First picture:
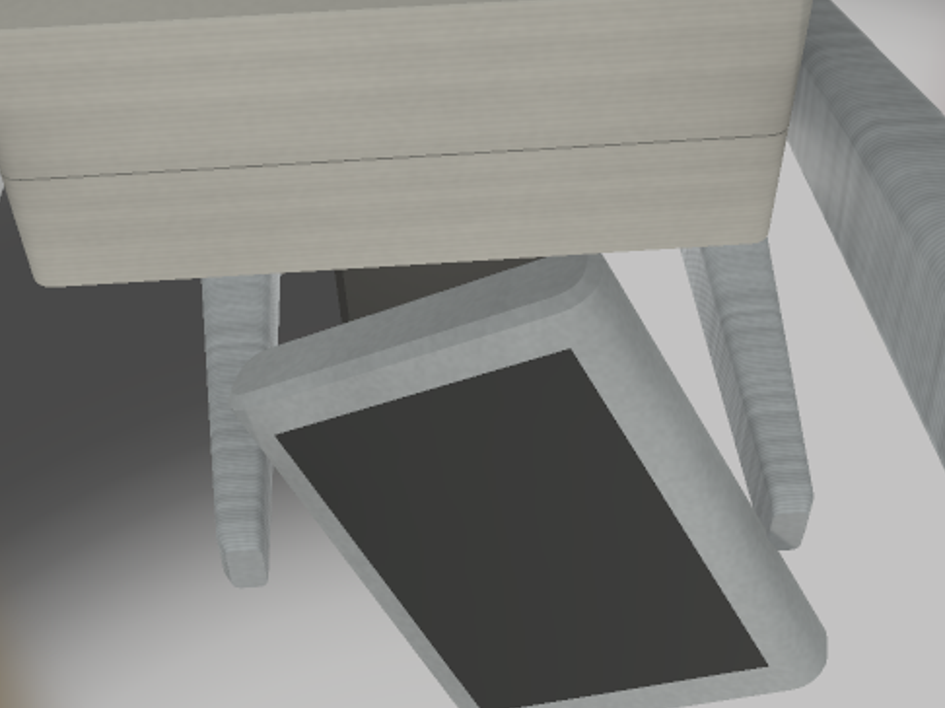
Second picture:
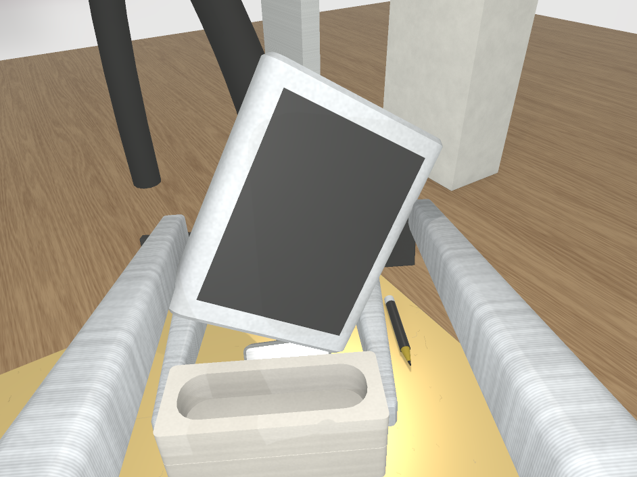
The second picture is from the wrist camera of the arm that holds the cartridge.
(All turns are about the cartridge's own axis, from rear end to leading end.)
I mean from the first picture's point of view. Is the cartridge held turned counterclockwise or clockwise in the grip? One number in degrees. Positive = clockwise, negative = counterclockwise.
19
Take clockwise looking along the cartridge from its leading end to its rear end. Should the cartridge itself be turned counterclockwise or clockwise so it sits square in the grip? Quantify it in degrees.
counterclockwise, 19°
